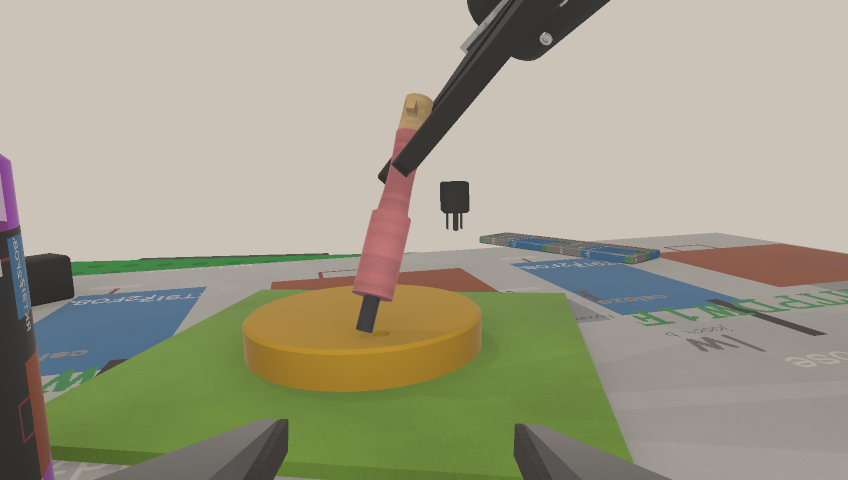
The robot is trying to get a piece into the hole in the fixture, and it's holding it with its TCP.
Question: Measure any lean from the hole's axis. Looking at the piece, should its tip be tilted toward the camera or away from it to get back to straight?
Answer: away
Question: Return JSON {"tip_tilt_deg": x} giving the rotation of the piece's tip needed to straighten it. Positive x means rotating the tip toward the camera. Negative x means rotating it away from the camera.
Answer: {"tip_tilt_deg": -22}
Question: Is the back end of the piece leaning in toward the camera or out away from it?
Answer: away
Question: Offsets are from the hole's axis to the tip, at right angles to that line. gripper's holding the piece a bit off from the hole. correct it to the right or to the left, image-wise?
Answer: to the right
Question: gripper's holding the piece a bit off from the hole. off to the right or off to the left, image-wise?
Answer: to the left
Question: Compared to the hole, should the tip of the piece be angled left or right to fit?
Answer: Right.
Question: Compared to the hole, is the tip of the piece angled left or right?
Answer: Left.
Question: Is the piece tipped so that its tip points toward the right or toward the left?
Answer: Its tip points toward the left.
